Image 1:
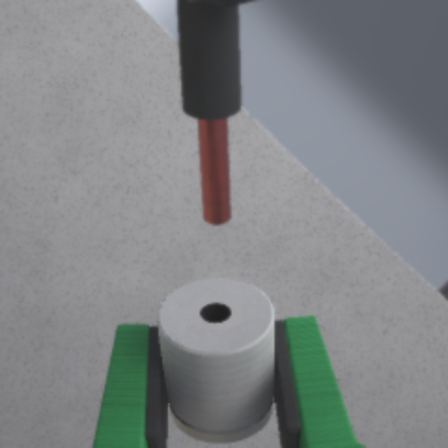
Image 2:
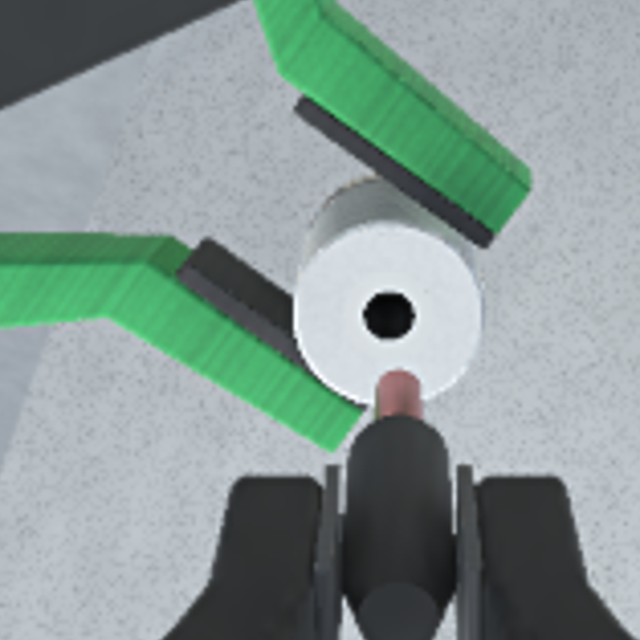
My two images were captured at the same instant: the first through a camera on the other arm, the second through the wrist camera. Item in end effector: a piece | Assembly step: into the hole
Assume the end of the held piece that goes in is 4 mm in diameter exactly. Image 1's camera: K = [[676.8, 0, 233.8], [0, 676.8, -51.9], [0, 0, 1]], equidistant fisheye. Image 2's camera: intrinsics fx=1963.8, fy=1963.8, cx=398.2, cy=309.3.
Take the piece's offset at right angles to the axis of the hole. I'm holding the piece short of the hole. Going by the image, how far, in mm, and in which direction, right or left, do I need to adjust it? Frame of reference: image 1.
1.0 mm, left
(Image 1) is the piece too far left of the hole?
no
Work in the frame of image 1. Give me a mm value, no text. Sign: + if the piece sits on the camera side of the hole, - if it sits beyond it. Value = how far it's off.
-1.8
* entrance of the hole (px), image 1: [215, 313]
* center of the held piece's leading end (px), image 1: [217, 220]
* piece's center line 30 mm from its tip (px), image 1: [208, 19]
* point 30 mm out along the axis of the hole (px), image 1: [206, 144]
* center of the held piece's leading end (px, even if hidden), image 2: [398, 390]
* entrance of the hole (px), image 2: [389, 315]
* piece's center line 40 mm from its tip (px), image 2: [398, 580]
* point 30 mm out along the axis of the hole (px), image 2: [387, 420]
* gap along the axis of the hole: 16.6 mm
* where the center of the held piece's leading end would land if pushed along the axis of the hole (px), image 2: [398, 335]
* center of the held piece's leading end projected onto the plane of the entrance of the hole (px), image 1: [221, 305]
